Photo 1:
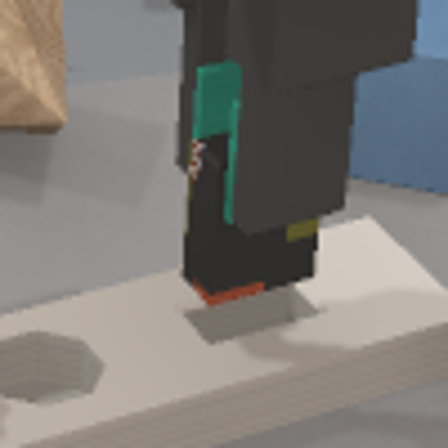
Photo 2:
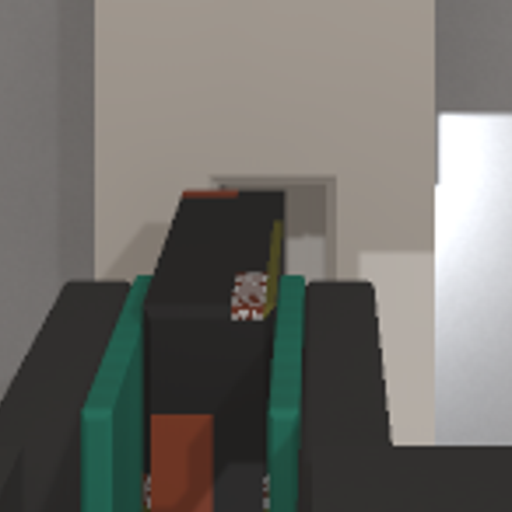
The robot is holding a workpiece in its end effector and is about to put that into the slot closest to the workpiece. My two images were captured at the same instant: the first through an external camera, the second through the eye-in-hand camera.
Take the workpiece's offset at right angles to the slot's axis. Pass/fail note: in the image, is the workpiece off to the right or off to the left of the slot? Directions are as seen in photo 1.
Off to the left
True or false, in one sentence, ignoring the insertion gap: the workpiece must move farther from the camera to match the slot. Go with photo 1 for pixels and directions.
True, it must move farther from the camera.
